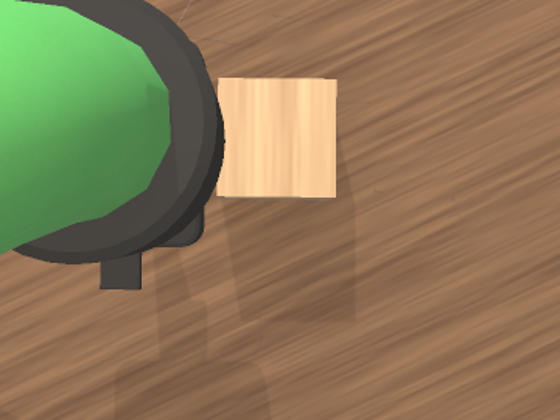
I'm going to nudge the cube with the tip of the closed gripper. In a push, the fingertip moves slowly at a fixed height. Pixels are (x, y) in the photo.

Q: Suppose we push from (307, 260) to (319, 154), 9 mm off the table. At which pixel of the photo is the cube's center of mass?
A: (276, 141)

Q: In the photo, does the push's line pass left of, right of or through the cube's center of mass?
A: Right of it

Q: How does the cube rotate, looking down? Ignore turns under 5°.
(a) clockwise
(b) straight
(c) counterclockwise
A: c
